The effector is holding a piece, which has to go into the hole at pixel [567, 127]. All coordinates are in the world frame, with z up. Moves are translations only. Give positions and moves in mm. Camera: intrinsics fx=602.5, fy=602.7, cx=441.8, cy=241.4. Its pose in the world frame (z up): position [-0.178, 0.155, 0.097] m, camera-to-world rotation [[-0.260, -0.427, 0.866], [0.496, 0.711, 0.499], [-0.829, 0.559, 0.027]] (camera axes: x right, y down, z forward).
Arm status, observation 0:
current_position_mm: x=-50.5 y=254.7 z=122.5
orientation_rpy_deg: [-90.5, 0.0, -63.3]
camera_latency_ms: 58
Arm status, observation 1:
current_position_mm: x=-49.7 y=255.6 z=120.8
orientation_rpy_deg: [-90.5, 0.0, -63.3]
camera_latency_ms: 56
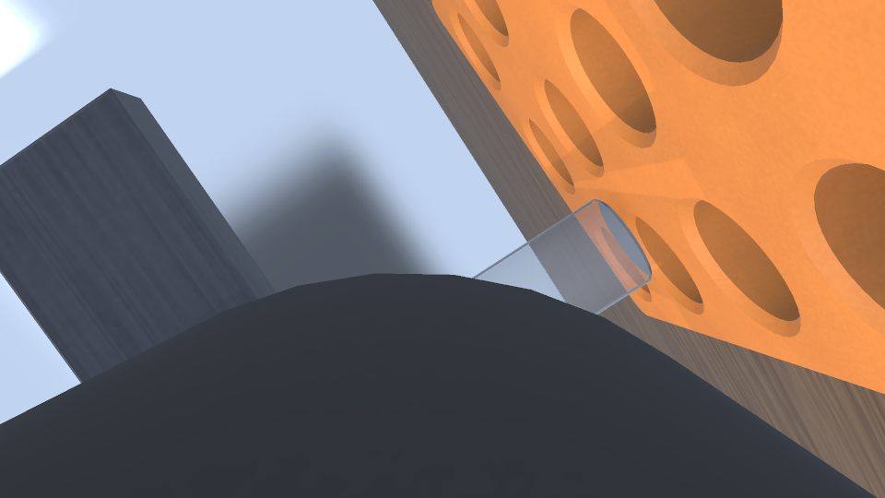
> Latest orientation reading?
[-90.5, 0.0, -63.3]
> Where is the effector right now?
x=-49.7 y=255.6 z=120.8
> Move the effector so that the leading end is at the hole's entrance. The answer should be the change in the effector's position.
x=14.4 y=-27.6 z=-3.4
